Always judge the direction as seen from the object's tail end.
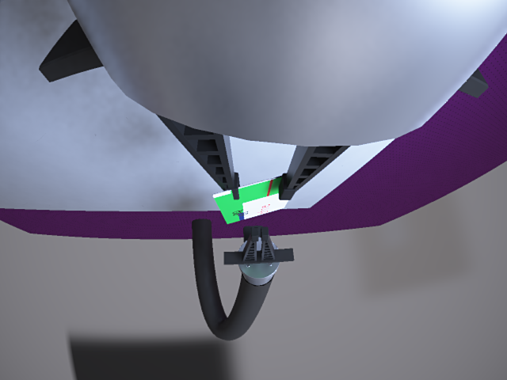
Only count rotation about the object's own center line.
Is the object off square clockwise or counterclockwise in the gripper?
counterclockwise
